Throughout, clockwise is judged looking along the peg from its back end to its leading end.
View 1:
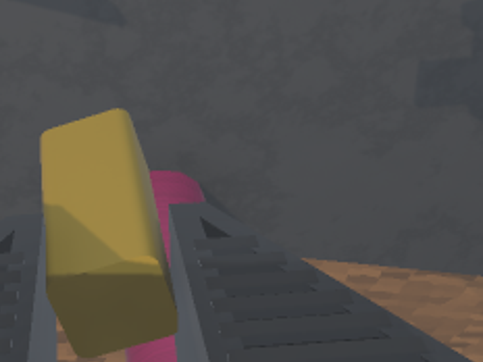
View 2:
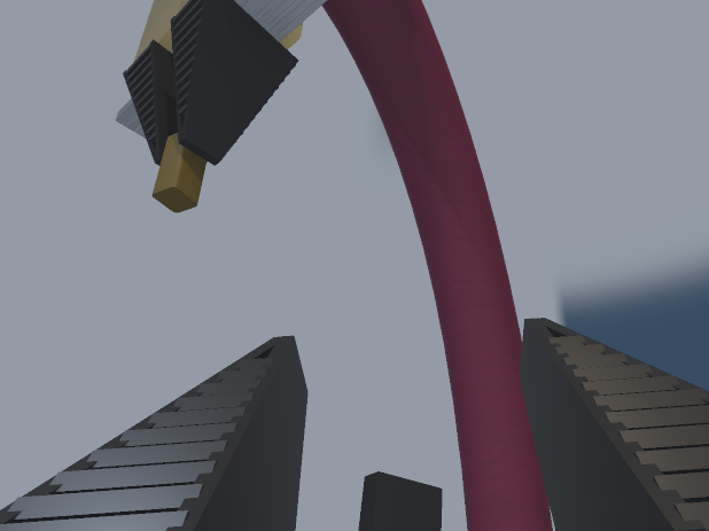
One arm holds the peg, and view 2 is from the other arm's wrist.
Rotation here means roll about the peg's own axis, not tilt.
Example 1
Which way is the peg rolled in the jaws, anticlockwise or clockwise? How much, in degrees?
14.2° anticlockwise

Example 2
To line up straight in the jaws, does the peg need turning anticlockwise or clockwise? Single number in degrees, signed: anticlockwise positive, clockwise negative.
-14.2

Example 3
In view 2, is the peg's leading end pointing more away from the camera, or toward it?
toward
